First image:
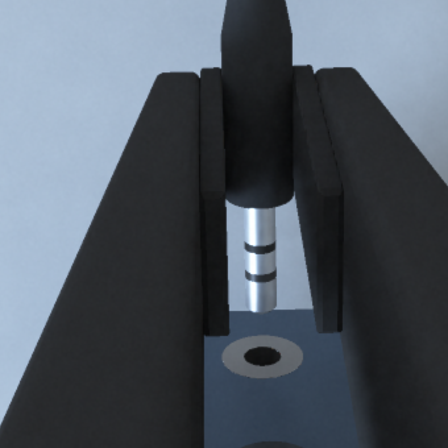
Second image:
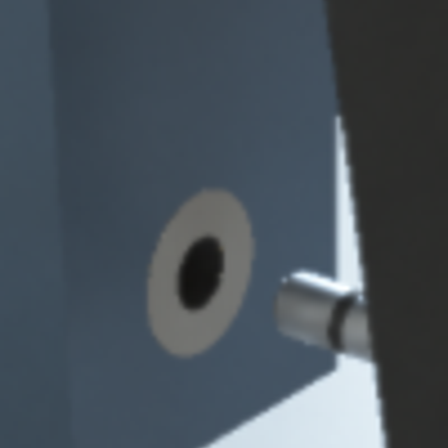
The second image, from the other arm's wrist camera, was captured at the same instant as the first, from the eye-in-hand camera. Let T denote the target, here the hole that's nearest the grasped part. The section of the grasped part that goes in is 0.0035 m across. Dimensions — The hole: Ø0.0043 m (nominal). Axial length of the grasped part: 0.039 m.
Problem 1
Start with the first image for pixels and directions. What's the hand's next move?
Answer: It's lined up and straight, so slide it straight in.
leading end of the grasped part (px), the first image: [261, 308]
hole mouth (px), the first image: [262, 356]
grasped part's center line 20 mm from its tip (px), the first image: [258, 143]
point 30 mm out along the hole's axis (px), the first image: [258, 110]
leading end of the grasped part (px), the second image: [287, 301]
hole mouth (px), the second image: [200, 273]
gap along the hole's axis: 6.2 mm
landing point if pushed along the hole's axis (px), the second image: [200, 272]
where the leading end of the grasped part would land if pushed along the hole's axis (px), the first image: [262, 356]
